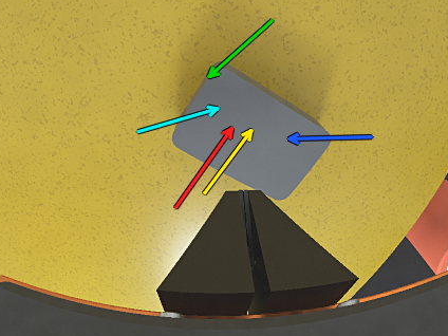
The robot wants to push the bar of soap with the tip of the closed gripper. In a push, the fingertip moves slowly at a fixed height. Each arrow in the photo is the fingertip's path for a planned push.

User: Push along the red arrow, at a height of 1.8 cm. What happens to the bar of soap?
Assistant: It slides, and turns clockwise by about 25° (seen from above).
